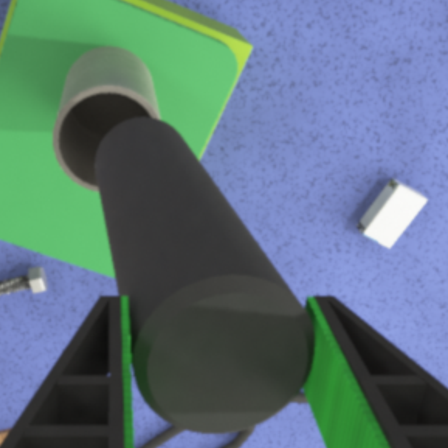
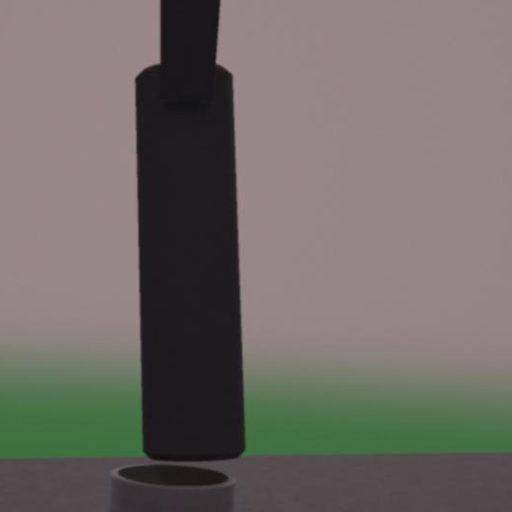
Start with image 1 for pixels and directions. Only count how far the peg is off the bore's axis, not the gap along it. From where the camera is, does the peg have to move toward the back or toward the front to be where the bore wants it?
front

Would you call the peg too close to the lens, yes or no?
No

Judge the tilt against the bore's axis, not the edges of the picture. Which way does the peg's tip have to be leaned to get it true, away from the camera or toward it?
Toward

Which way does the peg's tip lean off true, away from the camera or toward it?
Away

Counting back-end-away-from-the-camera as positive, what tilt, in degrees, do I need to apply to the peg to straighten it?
4 degrees

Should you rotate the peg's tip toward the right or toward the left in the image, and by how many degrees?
Toward the right, 5°

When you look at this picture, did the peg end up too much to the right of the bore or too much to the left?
right
